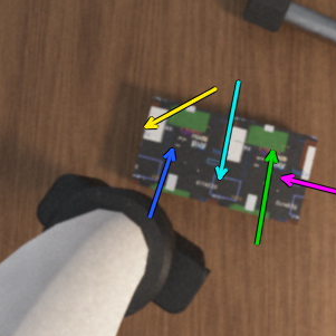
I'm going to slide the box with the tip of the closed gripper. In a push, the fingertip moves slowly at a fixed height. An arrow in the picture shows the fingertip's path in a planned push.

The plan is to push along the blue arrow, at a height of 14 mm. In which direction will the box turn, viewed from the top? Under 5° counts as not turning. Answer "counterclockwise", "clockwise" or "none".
clockwise
